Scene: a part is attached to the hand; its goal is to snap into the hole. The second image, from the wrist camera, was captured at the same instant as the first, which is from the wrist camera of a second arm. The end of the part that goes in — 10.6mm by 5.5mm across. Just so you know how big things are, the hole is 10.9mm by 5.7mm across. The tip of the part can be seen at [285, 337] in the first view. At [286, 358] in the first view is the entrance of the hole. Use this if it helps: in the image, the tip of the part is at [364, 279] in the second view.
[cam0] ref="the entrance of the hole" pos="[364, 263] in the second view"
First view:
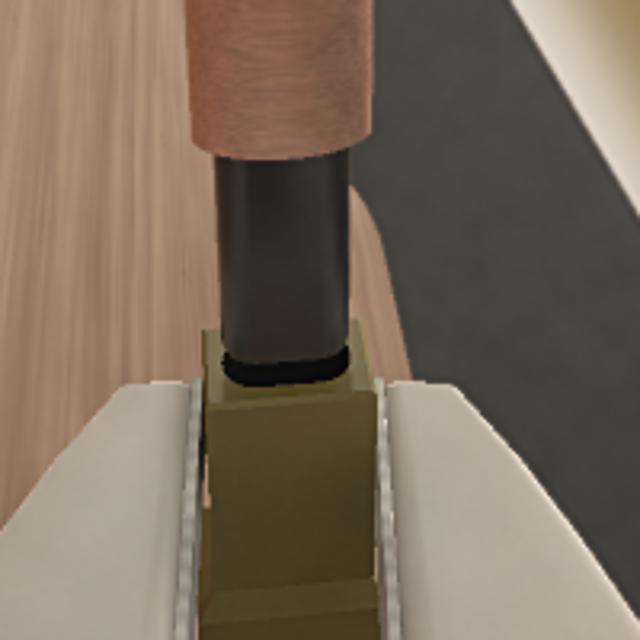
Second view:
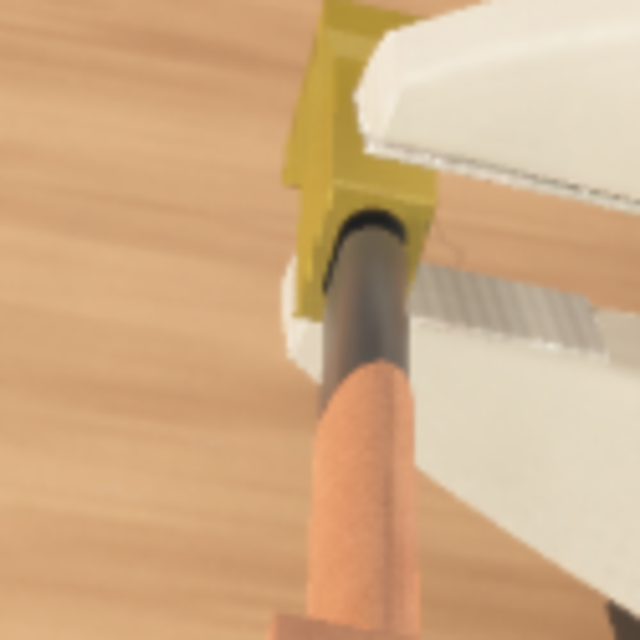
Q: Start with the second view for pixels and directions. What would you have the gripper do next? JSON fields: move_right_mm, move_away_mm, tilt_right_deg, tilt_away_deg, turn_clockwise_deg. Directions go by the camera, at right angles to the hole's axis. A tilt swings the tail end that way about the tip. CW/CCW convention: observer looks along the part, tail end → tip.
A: {"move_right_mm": 0.0, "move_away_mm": -0.1, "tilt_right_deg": 0, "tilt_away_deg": 0, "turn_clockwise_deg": 0}
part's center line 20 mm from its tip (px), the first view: [281, 137]
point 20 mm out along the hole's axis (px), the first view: [282, 162]
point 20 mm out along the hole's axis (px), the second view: [363, 413]
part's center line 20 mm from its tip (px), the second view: [363, 434]
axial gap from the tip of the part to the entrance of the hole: 2.3 mm
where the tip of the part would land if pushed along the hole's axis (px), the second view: [365, 263]
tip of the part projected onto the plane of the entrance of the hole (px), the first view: [285, 359]
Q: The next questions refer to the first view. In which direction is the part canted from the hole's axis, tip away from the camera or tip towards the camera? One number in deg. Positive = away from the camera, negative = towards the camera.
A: -0.1
